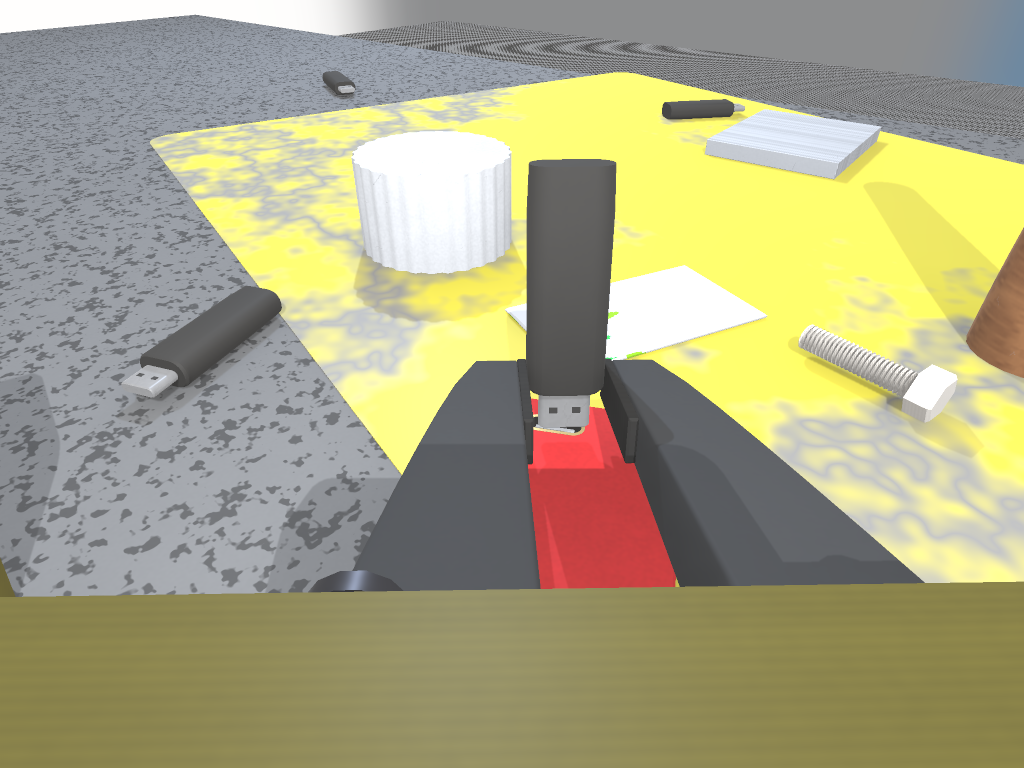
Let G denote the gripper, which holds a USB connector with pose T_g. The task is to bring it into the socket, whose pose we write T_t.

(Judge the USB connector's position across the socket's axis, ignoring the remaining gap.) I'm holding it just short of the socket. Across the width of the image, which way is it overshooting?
To the right.
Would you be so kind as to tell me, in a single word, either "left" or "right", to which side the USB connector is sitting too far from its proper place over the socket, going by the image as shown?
right
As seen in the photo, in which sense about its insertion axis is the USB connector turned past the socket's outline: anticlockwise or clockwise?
anticlockwise
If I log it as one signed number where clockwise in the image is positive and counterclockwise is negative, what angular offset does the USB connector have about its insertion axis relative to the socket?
-14°
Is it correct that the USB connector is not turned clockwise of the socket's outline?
Yes
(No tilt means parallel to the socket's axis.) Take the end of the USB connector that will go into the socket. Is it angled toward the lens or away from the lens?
Toward the lens
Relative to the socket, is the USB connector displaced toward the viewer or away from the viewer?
Toward the viewer
